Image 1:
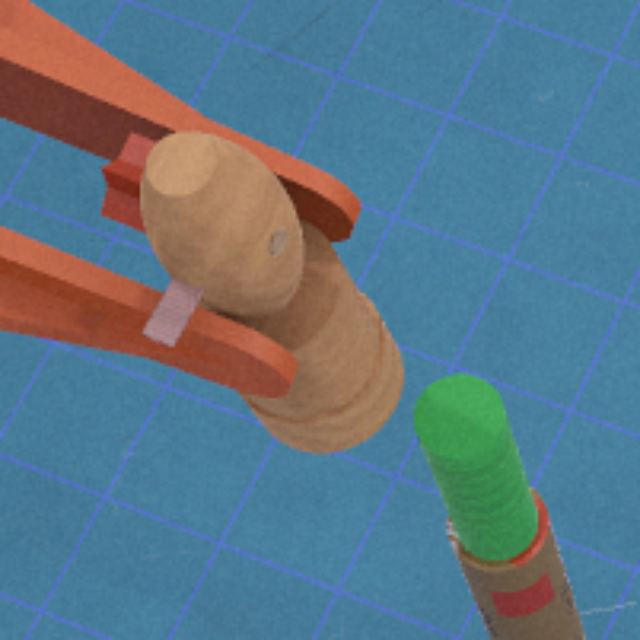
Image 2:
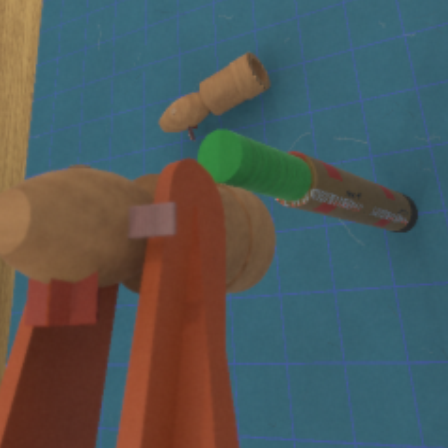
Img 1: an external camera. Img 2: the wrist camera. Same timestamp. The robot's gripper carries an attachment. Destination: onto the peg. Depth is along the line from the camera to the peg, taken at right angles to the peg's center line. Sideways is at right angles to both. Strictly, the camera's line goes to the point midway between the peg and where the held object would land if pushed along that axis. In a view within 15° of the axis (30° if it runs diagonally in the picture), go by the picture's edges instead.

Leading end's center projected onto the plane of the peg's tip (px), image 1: (329, 384)
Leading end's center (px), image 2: (231, 238)
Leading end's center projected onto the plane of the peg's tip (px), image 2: (233, 238)

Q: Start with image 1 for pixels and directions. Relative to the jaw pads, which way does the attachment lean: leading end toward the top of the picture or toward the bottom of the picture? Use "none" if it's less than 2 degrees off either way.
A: none

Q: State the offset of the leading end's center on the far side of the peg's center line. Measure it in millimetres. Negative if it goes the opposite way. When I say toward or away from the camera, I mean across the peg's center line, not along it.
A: +11

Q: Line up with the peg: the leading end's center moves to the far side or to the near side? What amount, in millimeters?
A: Near side, 11 mm
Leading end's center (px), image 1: (328, 381)

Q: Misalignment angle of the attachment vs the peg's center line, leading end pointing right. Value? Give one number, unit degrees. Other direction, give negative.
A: +4

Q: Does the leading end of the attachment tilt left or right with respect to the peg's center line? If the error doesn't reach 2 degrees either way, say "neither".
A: Right
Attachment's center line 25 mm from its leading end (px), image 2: (166, 233)
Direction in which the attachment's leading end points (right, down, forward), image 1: [0.10, 0.30, 0.95]
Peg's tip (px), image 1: (458, 415)

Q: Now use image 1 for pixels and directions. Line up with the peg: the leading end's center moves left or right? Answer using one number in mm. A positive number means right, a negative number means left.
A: +14

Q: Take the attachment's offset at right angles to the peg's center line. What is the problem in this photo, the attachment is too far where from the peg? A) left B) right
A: A
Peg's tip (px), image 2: (219, 155)
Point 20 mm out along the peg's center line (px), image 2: (166, 138)
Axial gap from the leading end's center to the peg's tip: 1 mm
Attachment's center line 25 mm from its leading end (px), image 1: (275, 303)

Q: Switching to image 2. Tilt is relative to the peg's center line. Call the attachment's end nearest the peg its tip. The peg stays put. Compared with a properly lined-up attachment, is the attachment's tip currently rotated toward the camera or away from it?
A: The tip is rotated 4° away from the camera.
